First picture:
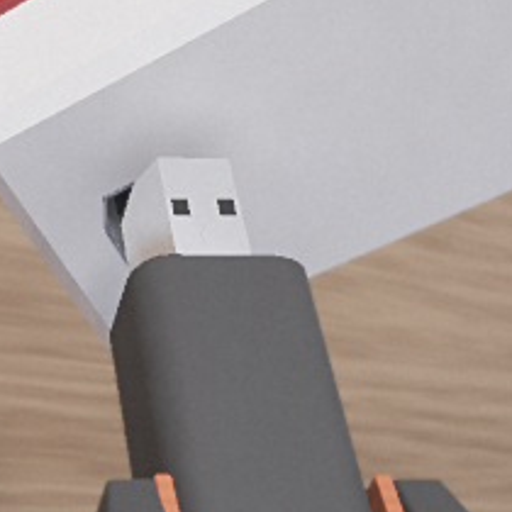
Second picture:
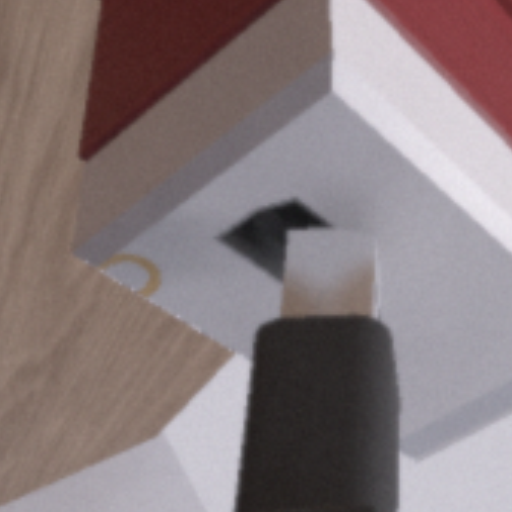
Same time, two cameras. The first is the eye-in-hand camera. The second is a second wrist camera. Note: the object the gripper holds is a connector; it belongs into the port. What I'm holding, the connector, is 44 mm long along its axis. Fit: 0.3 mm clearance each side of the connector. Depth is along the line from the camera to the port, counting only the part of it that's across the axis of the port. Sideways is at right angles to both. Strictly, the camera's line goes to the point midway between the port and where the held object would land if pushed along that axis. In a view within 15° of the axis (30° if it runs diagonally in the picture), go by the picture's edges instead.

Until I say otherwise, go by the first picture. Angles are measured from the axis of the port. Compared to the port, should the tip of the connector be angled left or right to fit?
Left.

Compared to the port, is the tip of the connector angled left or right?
Right.

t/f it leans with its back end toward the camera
false

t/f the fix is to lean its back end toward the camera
true

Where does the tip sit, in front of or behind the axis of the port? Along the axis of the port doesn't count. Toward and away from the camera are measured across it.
In front

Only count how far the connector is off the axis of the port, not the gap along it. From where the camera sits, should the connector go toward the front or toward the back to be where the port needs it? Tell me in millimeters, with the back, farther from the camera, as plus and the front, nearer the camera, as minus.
+4 mm

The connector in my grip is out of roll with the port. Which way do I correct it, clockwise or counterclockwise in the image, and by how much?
Counterclockwise, by 36°.

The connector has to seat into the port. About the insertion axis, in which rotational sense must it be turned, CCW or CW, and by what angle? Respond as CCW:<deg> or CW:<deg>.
CCW:36

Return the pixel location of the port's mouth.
(159, 212)

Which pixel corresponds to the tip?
(180, 190)

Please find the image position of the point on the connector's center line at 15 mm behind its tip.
(210, 331)

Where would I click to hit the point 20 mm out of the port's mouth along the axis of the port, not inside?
(203, 384)

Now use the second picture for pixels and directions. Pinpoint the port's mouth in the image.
(287, 241)

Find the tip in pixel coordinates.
(337, 259)

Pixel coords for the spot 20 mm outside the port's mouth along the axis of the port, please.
(289, 421)

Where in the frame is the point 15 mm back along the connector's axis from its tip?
(328, 393)

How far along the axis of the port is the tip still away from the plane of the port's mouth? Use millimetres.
3 mm

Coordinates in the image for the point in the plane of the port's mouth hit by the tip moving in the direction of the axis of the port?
(336, 238)

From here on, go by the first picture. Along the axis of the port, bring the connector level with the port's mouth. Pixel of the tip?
(174, 170)

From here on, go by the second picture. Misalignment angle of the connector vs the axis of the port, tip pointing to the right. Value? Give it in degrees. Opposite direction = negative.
5

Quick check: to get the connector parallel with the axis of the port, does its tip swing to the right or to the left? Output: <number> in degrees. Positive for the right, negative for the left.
-5
